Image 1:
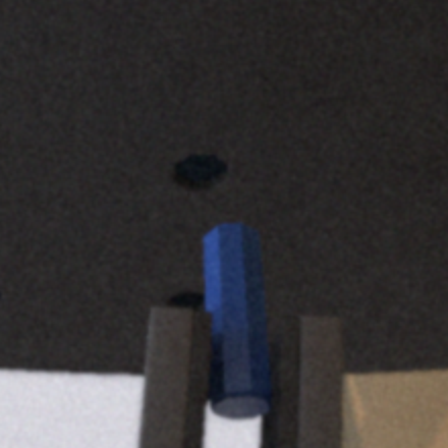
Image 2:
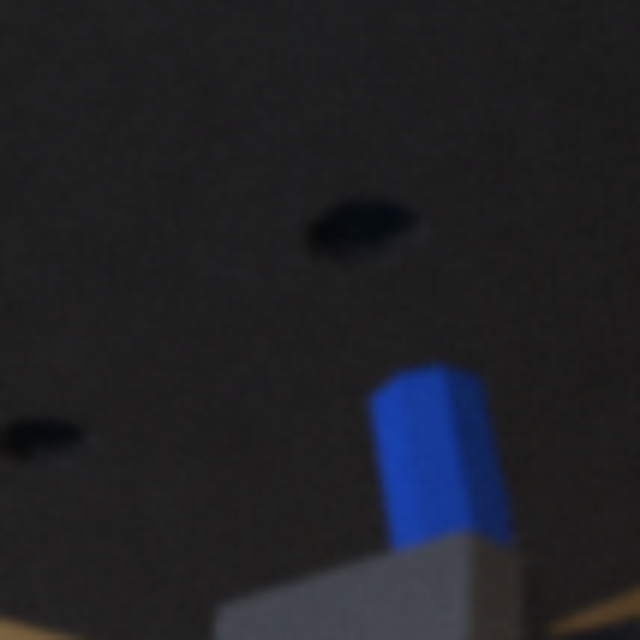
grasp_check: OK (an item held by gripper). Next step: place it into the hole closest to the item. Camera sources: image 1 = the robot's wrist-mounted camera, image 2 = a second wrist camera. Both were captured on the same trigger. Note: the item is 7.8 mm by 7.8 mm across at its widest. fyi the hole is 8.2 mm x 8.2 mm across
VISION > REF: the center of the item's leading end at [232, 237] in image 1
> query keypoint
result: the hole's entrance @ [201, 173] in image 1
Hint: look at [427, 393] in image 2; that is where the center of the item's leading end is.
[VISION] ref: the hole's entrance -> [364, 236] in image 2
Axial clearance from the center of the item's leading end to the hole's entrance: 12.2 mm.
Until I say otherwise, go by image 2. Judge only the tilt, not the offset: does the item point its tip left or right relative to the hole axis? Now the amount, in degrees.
Left, 3°
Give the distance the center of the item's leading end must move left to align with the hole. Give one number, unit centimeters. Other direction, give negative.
0.32
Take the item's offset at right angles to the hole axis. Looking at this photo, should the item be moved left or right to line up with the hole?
It should be moved left.
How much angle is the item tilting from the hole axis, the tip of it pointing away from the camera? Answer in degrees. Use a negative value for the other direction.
2
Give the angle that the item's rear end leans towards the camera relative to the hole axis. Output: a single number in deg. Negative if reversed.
2
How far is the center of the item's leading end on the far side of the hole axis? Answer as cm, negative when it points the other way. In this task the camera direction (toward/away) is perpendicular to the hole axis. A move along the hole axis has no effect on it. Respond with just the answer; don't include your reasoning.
0.27
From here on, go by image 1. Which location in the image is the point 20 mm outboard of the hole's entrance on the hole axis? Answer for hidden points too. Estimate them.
[203, 286]
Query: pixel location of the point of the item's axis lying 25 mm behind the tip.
[240, 393]
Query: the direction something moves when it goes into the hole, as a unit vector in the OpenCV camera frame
[0.01, -0.71, 0.70]
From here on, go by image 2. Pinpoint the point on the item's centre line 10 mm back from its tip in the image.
[450, 520]
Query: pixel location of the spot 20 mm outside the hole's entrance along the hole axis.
[389, 481]
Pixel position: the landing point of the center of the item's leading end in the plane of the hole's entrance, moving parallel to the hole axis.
[409, 252]
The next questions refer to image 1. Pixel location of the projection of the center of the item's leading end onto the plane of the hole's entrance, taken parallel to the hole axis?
[229, 171]
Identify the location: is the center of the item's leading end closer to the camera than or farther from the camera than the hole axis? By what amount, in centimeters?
Closer, 0.03 cm
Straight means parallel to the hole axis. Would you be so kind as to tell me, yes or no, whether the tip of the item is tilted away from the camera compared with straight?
Yes
